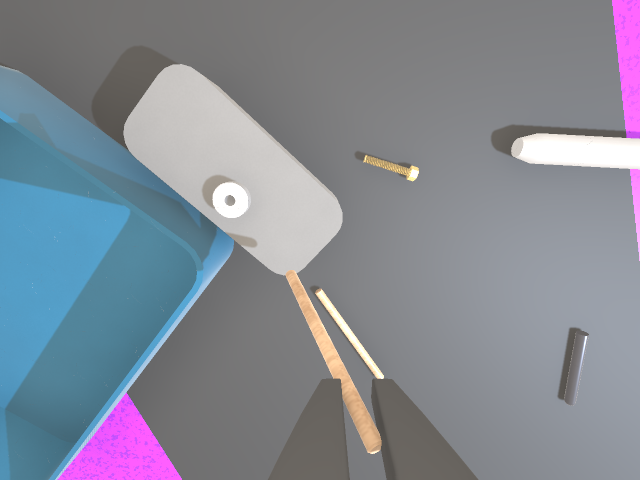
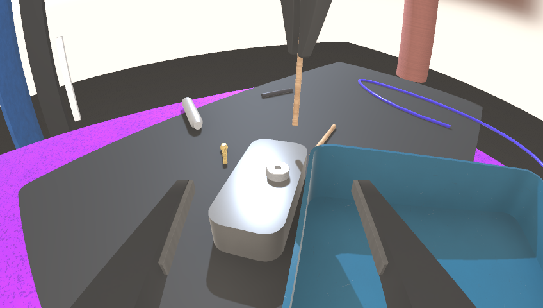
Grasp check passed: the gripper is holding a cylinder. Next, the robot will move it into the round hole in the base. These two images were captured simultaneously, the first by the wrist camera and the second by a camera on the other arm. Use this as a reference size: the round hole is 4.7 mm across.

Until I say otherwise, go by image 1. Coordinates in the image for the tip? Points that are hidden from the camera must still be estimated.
(290, 273)
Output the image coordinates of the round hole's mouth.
(229, 200)
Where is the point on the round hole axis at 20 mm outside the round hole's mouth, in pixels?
(214, 207)
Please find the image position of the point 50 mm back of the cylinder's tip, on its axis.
(340, 375)
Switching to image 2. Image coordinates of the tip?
(294, 125)
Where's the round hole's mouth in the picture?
(278, 167)
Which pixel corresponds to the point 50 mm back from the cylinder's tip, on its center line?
(299, 61)
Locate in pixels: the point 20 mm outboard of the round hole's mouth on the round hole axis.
(278, 141)
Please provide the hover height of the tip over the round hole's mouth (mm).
12.5 mm
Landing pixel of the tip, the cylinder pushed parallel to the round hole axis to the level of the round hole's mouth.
(294, 140)
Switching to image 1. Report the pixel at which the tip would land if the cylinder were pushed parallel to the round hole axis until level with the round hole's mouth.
(292, 263)
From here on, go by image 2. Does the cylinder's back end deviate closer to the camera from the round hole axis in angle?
no
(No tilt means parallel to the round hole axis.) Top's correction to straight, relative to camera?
27° toward the camera.
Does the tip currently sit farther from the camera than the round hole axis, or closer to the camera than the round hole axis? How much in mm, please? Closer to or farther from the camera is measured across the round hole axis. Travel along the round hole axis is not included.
farther, 37.5 mm
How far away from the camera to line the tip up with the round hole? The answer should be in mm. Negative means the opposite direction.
-37.5
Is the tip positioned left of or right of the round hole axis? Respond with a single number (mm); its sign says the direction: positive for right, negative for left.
+10.6
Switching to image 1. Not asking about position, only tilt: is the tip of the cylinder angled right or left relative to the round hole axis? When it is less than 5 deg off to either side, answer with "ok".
left
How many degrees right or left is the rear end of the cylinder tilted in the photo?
21° right.
